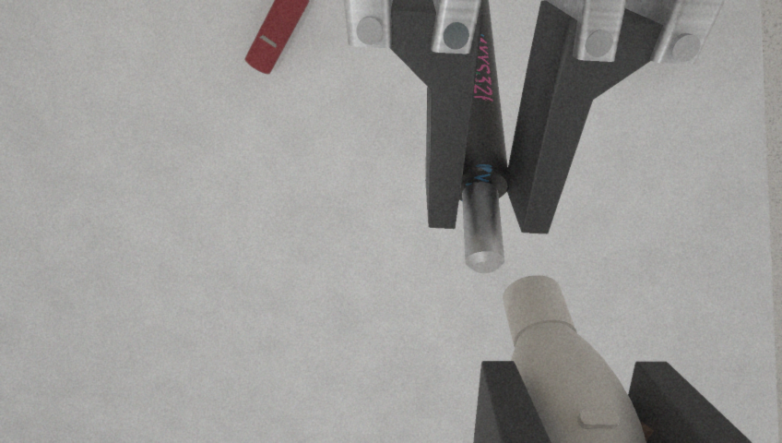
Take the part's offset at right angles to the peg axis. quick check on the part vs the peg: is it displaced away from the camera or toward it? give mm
away from the camera, 7.8 mm
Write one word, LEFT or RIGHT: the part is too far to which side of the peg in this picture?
RIGHT
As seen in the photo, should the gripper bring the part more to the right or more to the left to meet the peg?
It should bring it more to the left.
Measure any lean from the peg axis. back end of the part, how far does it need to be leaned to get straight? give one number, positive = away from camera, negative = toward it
+14°
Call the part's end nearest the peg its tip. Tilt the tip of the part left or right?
Right
